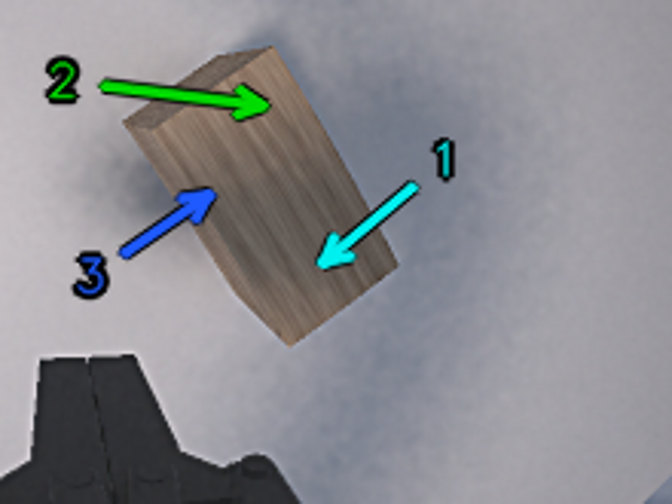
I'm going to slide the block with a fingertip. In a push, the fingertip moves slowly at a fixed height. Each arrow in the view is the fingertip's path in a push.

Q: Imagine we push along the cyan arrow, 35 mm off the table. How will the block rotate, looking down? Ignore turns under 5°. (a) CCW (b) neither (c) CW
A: c
